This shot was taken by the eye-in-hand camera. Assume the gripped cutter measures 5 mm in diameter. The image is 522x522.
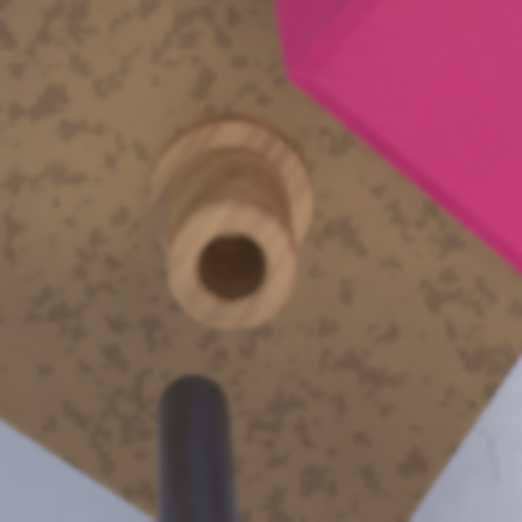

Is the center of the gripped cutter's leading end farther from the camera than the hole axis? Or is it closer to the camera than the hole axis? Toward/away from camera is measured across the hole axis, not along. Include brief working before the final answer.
Leading end at (193, 406), hole at (232, 268)
Gap along the axis ≈ 21.4 mm
Pushed straight in, it lands at (195, 285)
Its miss has a component of 17.3 px farther from the camera
Scale that way ≈ 12.11 px/mm
Offset = 17.3 / 12.11 = 1.4 mm
Answer: Farther
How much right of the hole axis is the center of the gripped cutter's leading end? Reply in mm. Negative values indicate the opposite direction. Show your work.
Leading end at (193, 406), hole at (232, 268)
Gap along the axis ≈ 21.4 mm
Pushed straight in, it lands at (195, 285)
Its miss has a component of 36.8 px left
Scale that way ≈ 12.35 px/mm
Offset = 36.8 / 12.35 = 3.0 mm
Answer: -3.0
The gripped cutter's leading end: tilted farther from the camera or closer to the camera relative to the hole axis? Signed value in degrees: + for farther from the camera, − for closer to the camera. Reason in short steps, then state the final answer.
Leading end at (193, 406)
10 mm back along its center line: (196, 479)
If it were straight, that would be at (191, 478)
The difference has a component of 0.4 px farther from the camera
At about 15.36 px/mm, that's 0.4 / 15.36 = 0.0 mm
Its back end leans asin(0.0 / 10) = 0° that way
Answer: 0
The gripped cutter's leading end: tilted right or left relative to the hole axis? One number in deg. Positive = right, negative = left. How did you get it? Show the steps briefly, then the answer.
Leading end at (193, 406)
10 mm back along its center line: (196, 479)
If it were straight, that would be at (191, 478)
The difference has a component of 4.7 px right
At about 15.75 px/mm, that's 4.7 / 15.75 = 0.3 mm
Its back end leans asin(0.3 / 10) = 2° that way, so its leading end points left
Answer: -2
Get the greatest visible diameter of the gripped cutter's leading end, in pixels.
58 px
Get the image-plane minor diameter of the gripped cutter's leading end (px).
56 px
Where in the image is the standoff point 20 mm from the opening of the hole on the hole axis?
(236, 377)
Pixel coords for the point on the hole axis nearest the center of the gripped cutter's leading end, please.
(236, 386)
